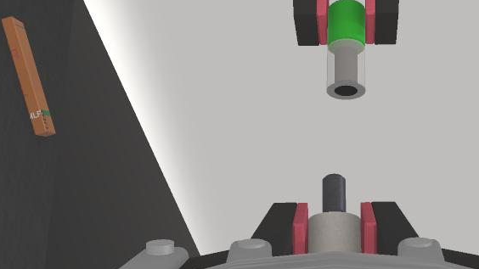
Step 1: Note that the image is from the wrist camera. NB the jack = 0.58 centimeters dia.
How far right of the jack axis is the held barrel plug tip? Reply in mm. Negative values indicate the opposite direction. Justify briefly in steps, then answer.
Tip at (333, 176), jack at (346, 90)
Gap along the axis ≈ 23.5 mm
Pushed straight in, it lands at (334, 88)
Its miss has a component of 11.0 px left
Scale that way ≈ 4.02 px/mm
Offset = 11.0 / 4.02 = 2.7 mm
Answer: -2.7

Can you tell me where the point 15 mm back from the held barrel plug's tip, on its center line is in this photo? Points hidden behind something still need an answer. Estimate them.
(334, 236)

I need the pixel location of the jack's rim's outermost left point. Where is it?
(334, 90)

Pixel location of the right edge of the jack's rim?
(357, 90)

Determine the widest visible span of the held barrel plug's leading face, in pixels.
16 px

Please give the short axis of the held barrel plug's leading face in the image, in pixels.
6 px

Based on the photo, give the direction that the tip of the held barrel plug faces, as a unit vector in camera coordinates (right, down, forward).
[0.00, -0.93, 0.37]

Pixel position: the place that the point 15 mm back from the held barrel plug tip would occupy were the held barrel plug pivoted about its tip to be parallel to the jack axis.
(333, 237)
